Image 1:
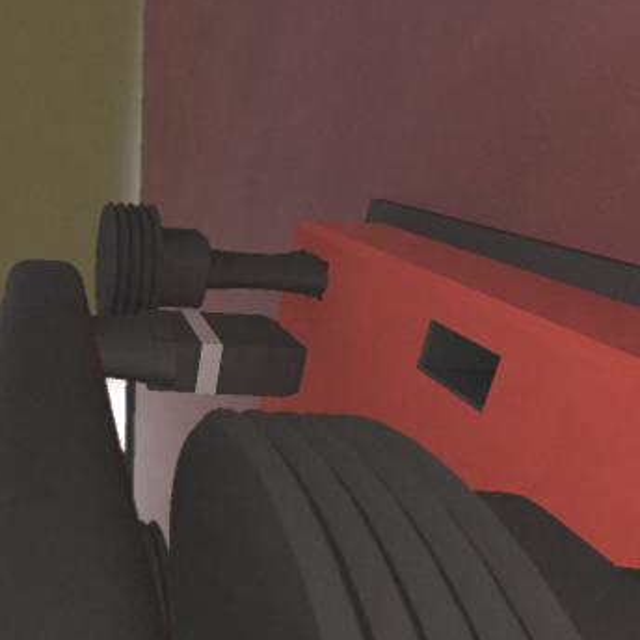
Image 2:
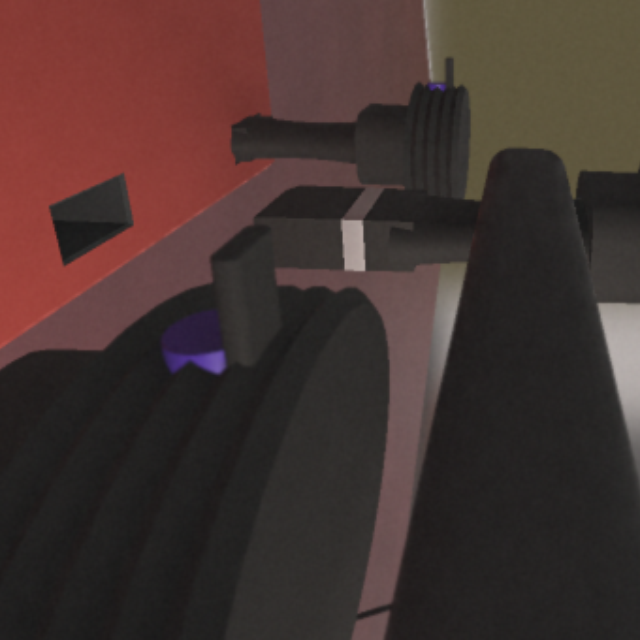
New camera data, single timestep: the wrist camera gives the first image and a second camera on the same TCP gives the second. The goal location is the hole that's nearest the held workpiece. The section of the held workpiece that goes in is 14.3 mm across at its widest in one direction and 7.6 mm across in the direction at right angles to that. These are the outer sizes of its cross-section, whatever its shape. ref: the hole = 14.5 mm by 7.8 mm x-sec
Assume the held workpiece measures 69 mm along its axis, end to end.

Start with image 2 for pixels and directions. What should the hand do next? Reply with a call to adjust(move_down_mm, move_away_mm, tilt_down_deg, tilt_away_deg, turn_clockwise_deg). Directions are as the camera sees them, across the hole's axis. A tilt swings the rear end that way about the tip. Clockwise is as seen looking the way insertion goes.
adjust(0.0, 0.0, 0, 0, 0)
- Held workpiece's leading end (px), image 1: (286, 354)
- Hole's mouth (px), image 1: (454, 362)
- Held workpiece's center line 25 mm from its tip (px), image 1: (123, 346)
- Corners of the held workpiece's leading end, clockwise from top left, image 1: (276, 320), (307, 350), (298, 391), (268, 357)
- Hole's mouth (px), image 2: (95, 216)
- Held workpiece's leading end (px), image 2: (272, 223)
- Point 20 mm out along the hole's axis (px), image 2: (233, 221)
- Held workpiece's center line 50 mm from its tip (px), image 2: (605, 234)
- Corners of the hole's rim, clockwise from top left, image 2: (52, 208), (122, 176), (131, 223), (65, 261)
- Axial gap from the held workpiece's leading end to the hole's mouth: 25.8 mm
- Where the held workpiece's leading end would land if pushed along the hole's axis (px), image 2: (95, 216)
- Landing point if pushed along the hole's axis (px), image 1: (454, 362)
